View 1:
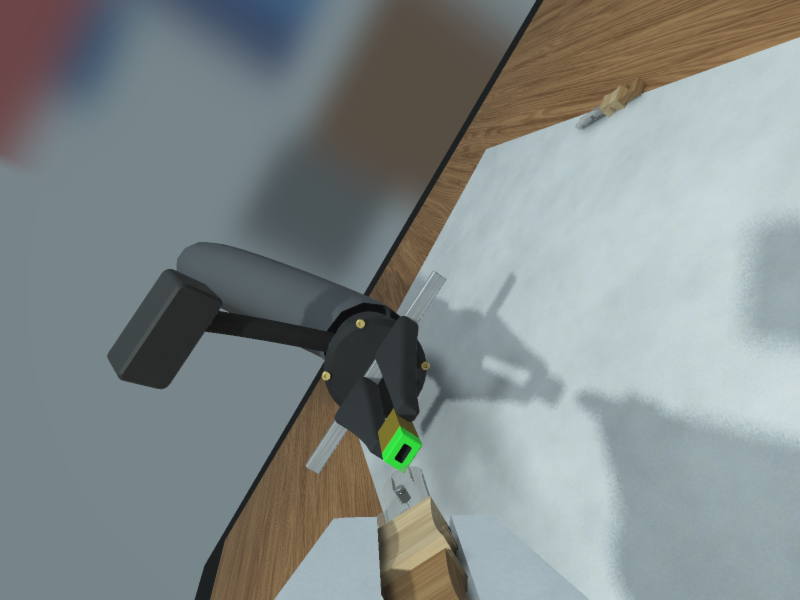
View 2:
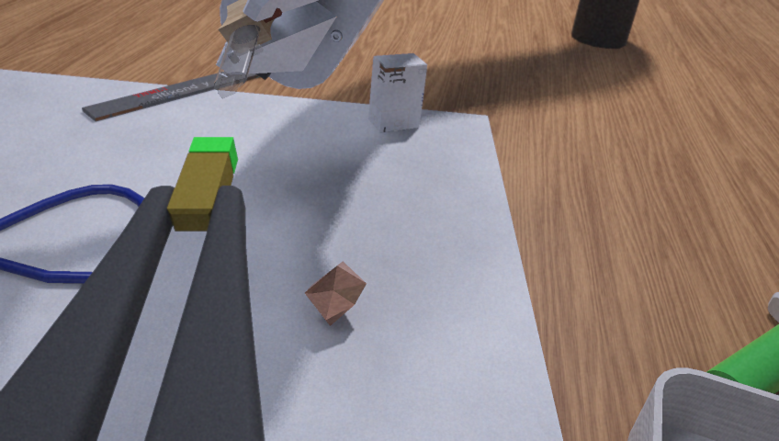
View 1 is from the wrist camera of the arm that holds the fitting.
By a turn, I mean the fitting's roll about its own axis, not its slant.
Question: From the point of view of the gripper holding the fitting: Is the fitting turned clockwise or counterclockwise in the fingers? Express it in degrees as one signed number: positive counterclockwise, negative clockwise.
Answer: 32.0
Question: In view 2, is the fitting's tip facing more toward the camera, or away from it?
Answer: Toward
